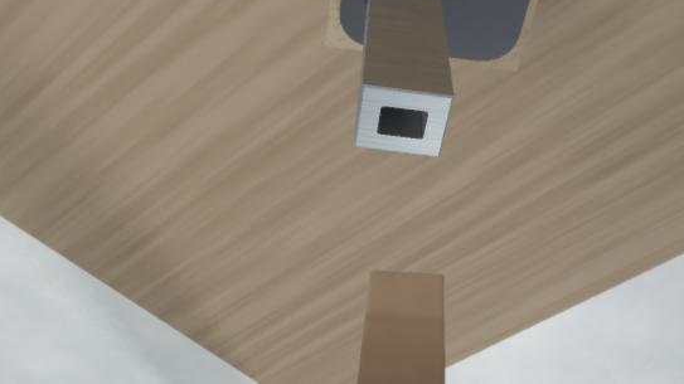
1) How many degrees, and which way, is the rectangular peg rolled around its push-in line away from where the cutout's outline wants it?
8.3° counterclockwise.
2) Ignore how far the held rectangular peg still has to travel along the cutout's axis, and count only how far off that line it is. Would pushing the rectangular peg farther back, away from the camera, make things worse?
No
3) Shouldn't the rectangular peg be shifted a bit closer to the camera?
No
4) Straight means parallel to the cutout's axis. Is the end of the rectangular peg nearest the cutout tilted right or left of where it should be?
right
